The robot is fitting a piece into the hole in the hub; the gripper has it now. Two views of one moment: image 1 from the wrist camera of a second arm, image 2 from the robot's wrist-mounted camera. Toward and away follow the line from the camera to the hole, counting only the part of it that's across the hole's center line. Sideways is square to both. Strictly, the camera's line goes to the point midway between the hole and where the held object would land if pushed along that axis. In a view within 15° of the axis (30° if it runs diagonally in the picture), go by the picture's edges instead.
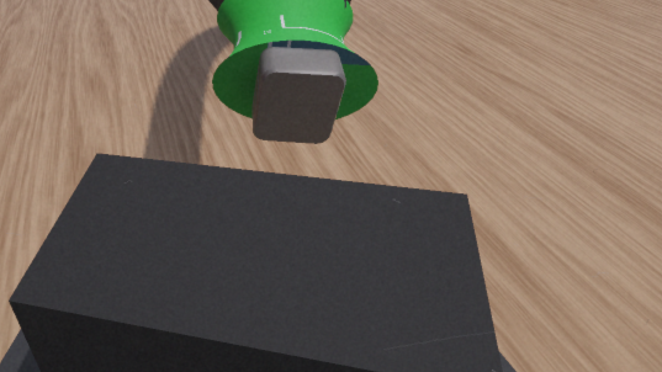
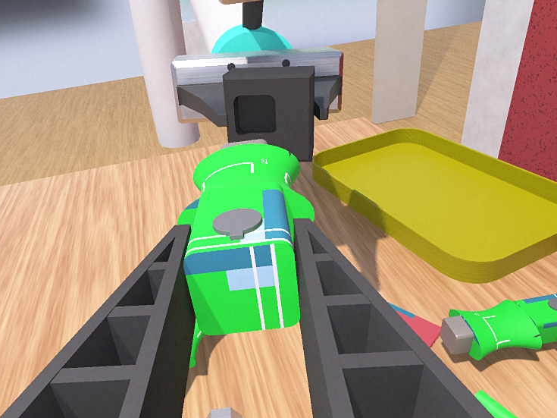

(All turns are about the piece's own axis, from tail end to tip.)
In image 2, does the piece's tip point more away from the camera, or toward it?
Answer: away
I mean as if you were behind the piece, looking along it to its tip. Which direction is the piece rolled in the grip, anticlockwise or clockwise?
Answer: anticlockwise
